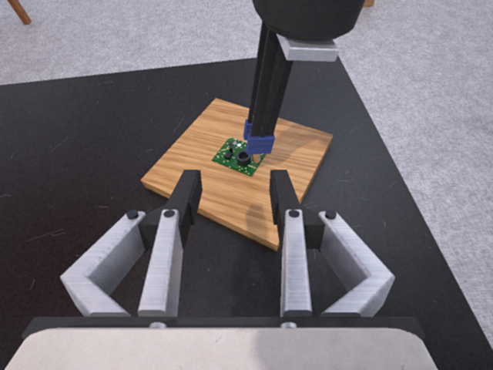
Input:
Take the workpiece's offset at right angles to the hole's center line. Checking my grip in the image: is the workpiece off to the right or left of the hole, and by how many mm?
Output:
Right, 11 mm
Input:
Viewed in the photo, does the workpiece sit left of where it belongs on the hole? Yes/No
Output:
No
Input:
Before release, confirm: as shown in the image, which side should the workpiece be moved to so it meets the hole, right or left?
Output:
Left
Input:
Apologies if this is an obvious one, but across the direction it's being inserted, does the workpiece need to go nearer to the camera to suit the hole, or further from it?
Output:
further
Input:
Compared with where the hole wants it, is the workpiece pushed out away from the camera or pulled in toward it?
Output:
Pulled in
